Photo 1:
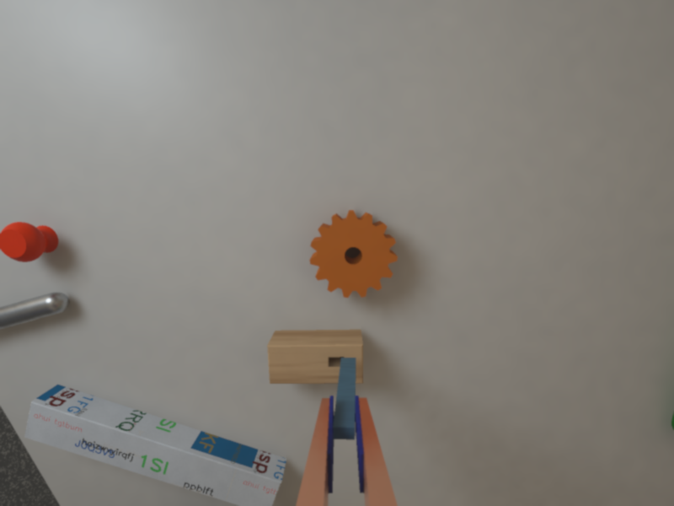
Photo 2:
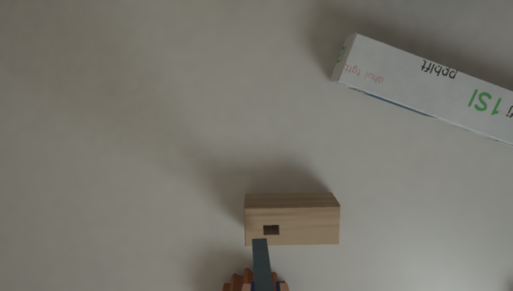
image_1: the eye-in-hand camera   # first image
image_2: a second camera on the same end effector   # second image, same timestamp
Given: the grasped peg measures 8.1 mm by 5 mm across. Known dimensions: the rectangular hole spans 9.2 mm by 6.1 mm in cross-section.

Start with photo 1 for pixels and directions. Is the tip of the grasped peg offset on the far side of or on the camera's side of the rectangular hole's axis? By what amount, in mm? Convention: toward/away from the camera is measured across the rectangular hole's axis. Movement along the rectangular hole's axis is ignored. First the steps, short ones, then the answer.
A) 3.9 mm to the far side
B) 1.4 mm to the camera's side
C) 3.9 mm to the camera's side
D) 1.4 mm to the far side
Photo 1: leading end at (348, 361), rectangular hole at (336, 361)
Photo 2: leading end at (259, 242), rectangular hole at (271, 230)
Let g be the gap along the axis, d the offset away from photo 1's camera, and s the offset to the right in photo 1
s ≈ 6.9 mm
In photo 1 it looks -0.3 mm out along the axis: 0.46 g + 0.89 d - 0.03 s = -0.3
In photo 2 it looks 6.1 mm out along the axis: 0.44 g - 0.89 d - 0.09 s = 6.1
Solving: g = 7.4 mm, d = -3.9 mm
Answer: C
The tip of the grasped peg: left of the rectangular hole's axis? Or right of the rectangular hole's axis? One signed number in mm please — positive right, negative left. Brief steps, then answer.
Leading end at (348, 361), rectangular hole at (336, 361)
Gap along the axis ≈ 7.3 mm
Pushed straight in, it lands at (348, 355)
Its miss has a component of 12.0 px right
Scale that way ≈ 1.75 px/mm
Offset = 12.0 / 1.75 = 6.9 mm
Answer: 6.9
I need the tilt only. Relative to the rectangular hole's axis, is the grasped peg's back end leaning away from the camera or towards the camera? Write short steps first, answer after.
Leading end at (348, 361)
50 mm back along its center line: (344, 418)
If it were straight, that would be at (350, 422)
The difference has a component of 4.1 px towards the camera
At about 2.24 px/mm, that's 4.1 / 2.24 = 1.8 mm
Its back end leans asin(1.8 / 50) = 2° that way, so its leading end points away from the camera
Answer: towards
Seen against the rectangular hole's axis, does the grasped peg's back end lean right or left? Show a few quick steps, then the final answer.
Leading end at (348, 361)
50 mm back along its center line: (344, 418)
If it were straight, that would be at (350, 422)
The difference has a component of 5.4 px left
At about 2.5 px/mm, that's 5.4 / 2.5 = 2.2 mm
Its back end leans asin(2.2 / 50) = 3° that way, so its leading end points right
Answer: left
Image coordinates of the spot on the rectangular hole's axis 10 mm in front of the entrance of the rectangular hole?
(335, 370)
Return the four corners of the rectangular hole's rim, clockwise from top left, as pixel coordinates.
(328, 357), (344, 356), (344, 366), (328, 366)
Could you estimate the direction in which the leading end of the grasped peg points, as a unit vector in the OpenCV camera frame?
[0.07, -0.14, 0.99]
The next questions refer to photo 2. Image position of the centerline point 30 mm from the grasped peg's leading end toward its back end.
(262, 276)
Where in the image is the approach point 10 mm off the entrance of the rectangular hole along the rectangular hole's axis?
(272, 238)
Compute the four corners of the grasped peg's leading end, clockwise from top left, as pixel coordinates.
(251, 238), (266, 238), (266, 246), (252, 246)
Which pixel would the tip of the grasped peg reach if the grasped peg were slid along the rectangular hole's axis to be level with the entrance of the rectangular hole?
(259, 236)
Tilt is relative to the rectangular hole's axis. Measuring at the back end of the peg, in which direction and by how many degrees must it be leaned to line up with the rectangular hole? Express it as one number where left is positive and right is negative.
+2°
